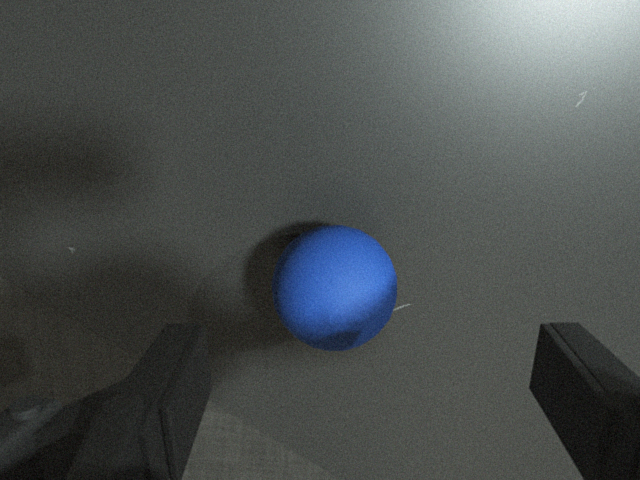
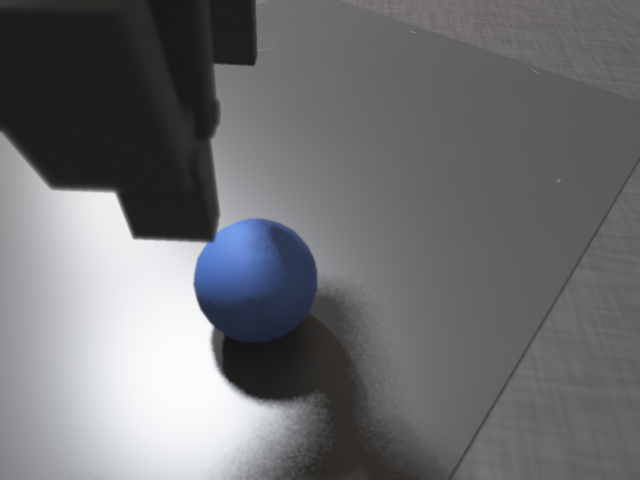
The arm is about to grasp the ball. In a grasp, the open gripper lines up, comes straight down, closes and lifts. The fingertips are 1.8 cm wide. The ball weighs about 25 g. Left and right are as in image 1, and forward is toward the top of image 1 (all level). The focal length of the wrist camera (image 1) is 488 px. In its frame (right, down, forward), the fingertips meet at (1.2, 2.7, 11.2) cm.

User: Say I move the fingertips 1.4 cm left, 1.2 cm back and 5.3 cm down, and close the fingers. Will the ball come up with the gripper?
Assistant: Yes.
